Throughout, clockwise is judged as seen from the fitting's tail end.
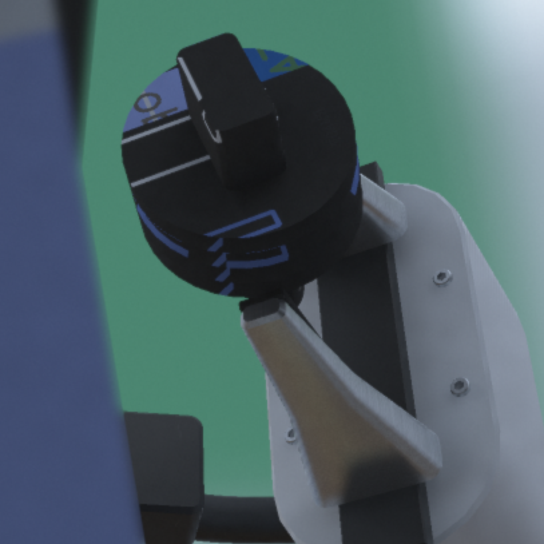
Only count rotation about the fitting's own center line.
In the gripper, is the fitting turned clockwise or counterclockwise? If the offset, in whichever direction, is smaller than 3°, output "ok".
Clockwise
